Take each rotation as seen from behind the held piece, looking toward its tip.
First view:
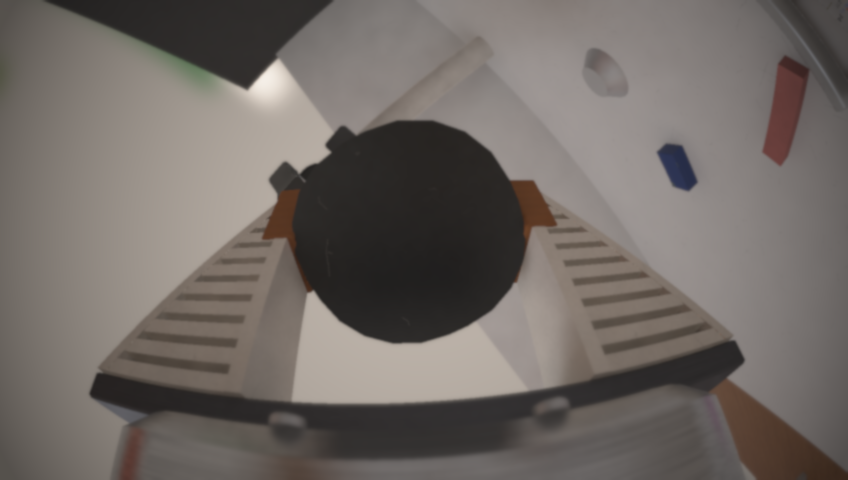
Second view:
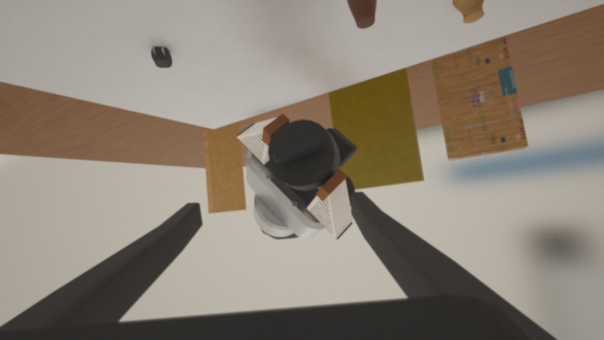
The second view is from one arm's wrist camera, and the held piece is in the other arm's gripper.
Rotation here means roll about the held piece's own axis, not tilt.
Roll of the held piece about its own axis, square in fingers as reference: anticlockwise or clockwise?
anticlockwise
